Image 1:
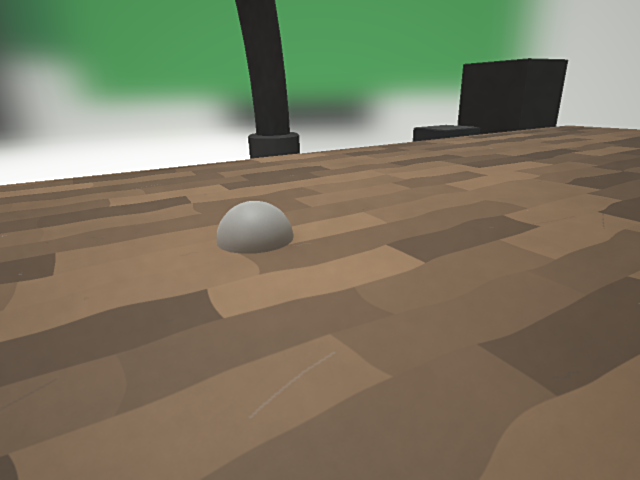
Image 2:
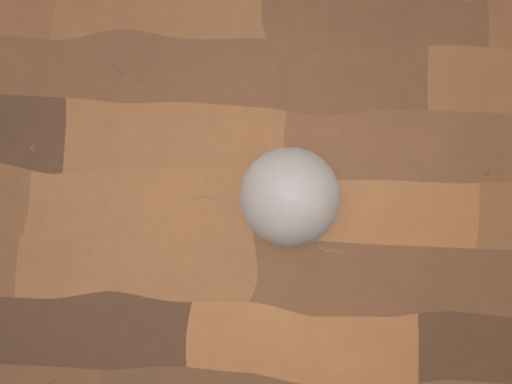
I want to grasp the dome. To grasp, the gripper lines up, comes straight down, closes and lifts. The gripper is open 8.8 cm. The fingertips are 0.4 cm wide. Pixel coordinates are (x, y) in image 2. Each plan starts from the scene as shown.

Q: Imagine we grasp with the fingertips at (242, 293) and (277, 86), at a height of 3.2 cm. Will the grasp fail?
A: Yes

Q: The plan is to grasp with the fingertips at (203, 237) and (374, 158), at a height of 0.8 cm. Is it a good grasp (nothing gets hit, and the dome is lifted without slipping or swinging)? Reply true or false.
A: true
